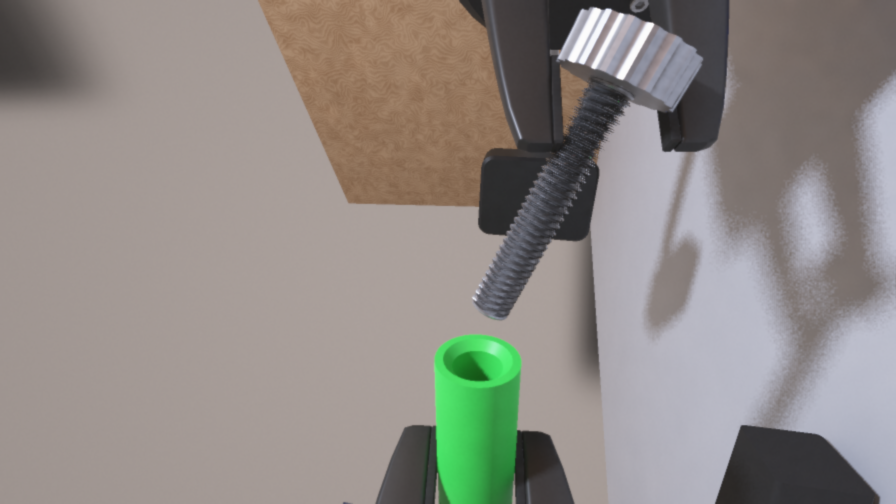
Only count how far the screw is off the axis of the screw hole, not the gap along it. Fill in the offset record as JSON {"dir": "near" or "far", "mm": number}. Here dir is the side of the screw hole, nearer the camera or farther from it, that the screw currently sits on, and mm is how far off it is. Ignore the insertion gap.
{"dir": "far", "mm": 15}
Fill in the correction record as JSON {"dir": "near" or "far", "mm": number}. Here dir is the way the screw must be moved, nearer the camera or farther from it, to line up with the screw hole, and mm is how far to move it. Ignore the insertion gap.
{"dir": "near", "mm": 15}
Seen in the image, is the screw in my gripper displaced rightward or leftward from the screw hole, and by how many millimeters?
Rightward, 2 mm
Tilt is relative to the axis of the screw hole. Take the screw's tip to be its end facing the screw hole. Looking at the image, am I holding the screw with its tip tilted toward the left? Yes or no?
Yes
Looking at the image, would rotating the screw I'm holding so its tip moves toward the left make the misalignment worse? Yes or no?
Yes
